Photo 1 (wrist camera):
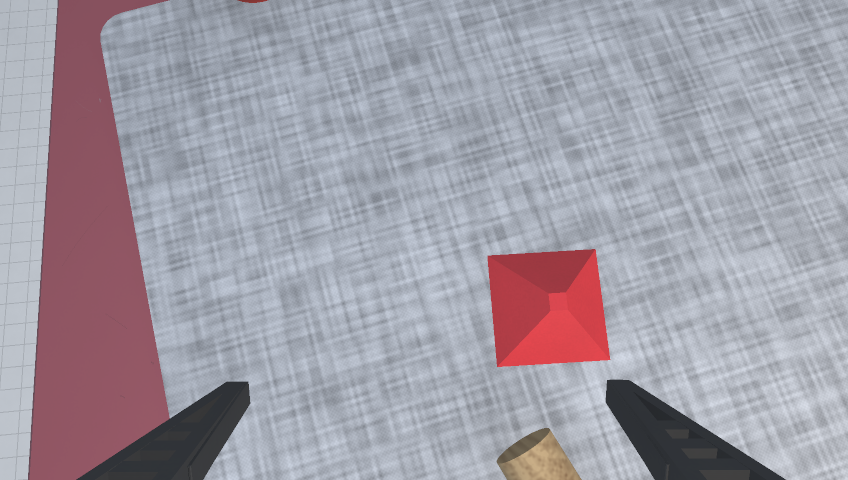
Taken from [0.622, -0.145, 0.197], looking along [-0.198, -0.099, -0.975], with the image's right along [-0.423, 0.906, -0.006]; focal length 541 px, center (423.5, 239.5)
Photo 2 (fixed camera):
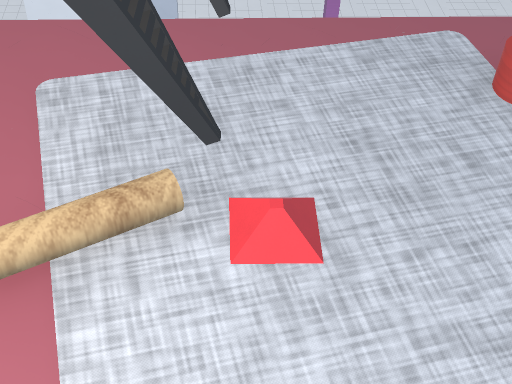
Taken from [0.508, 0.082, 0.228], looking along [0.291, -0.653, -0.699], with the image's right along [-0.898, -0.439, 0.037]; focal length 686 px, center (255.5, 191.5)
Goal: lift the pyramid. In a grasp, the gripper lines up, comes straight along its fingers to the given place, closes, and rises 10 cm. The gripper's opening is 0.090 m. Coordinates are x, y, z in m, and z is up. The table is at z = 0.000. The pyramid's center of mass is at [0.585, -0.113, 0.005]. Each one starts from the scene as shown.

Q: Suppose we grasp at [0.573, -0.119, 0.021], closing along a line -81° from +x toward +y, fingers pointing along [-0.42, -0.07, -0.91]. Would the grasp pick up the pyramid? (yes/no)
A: no

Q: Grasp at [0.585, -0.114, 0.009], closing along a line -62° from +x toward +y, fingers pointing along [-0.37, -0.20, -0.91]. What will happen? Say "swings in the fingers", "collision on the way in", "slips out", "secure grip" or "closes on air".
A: slips out

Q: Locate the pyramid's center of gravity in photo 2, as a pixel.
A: [274, 221]
